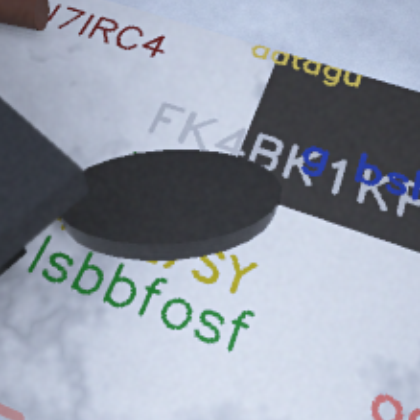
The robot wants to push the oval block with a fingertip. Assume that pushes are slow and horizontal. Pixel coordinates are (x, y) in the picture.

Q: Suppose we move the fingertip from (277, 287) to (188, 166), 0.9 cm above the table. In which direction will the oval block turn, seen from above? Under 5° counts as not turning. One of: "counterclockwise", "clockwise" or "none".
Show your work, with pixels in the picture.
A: In the picture, it goes mostly up.
The center of mass is at (169, 204).
The push's line passes right of the center of mass.
Pushing up, right of the center of mass, turns it counterclockwise.
Answer: counterclockwise
